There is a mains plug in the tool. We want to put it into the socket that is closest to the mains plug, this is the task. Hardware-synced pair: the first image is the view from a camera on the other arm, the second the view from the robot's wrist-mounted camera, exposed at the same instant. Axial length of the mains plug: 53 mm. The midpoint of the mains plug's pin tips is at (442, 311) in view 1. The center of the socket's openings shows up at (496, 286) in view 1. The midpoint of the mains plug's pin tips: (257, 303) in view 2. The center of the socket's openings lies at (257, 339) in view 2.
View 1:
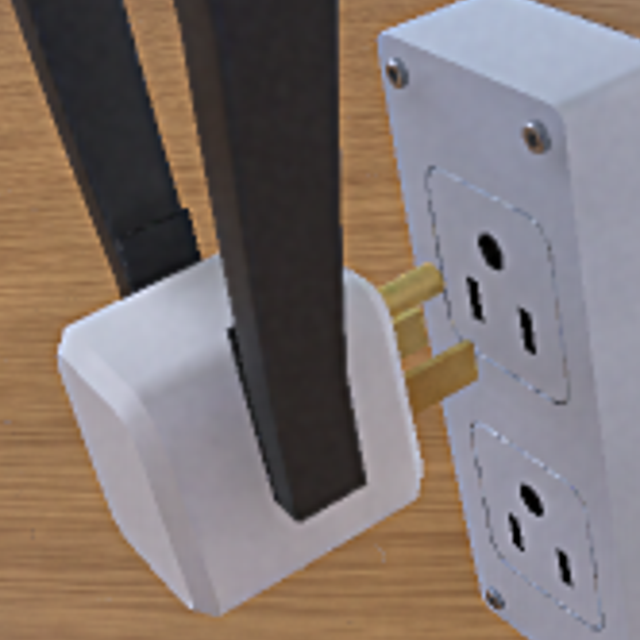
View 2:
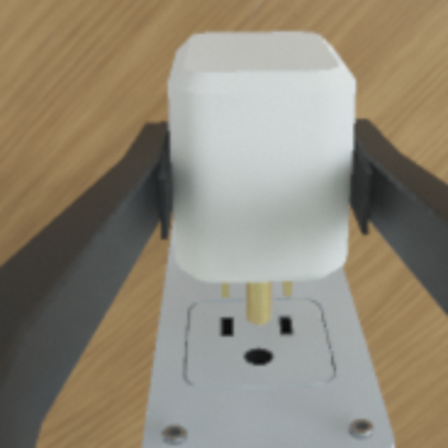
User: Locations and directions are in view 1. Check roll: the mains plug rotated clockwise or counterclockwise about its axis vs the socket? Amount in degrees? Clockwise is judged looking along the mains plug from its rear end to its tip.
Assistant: 0 deg
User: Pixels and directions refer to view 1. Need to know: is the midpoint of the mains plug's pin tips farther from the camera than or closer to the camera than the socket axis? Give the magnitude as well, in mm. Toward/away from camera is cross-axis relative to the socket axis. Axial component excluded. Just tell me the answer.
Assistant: Closer, 0.4 mm
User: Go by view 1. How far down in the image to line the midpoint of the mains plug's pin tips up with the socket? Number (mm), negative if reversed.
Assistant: 0.4
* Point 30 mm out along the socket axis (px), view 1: (325, 376)
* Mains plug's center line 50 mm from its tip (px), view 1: (139, 474)
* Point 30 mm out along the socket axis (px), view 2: (258, 213)
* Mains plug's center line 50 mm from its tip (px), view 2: (258, 63)
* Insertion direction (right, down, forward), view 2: [0.01, 0.97, 0.24]
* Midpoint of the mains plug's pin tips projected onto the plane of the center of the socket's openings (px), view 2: (257, 341)
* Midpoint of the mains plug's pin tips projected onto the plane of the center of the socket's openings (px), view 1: (496, 283)
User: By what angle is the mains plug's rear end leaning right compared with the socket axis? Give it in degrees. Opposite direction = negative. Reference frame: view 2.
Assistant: 0
